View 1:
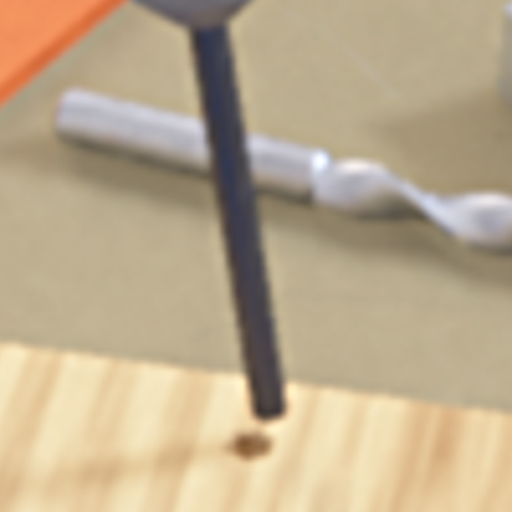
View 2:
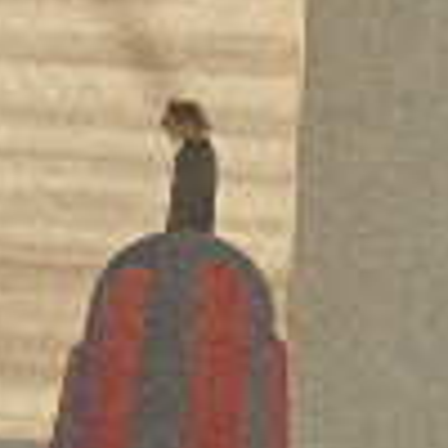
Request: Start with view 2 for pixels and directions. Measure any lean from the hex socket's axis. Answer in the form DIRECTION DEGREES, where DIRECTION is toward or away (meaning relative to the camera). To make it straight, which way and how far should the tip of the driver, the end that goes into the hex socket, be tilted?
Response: toward 11
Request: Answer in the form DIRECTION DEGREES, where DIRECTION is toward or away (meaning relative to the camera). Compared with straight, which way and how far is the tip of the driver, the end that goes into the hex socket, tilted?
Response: away 11
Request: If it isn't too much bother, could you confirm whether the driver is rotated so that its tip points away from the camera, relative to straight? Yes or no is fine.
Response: Yes
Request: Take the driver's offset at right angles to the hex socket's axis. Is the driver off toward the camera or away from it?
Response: away
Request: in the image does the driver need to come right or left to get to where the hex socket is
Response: left
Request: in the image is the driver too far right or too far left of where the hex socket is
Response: too far right
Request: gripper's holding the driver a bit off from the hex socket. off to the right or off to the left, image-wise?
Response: to the right
